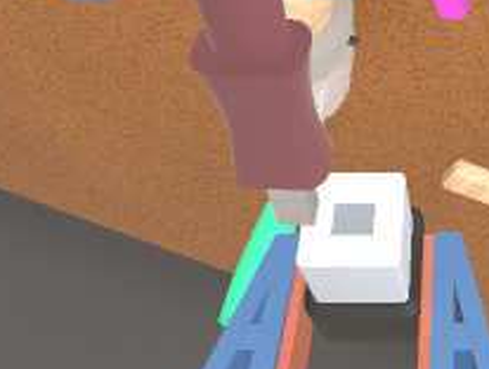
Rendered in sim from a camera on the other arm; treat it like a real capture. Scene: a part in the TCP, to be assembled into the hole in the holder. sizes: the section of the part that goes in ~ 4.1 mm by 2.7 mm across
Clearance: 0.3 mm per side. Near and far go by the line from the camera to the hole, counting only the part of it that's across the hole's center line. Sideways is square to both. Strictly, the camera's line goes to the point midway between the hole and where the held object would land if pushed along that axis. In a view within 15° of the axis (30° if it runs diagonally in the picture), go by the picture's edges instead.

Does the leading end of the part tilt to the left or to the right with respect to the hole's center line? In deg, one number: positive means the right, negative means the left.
-4
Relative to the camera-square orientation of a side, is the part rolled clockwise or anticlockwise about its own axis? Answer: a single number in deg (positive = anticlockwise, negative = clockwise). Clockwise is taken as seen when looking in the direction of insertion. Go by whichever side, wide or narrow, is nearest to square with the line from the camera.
-28
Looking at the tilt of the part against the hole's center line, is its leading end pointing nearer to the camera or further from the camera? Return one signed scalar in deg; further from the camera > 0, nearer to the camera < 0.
-3
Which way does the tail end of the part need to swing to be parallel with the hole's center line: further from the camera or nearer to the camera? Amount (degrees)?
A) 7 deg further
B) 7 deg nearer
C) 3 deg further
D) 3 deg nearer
D
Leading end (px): (299, 213)
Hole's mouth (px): (352, 217)
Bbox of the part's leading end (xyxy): [278, 200, 319, 226]
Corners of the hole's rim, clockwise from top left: (334, 202), (374, 202), (371, 232), (330, 232)
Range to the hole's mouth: 8.7 cm
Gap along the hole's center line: 2 mm
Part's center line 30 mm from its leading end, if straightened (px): (232, 66)
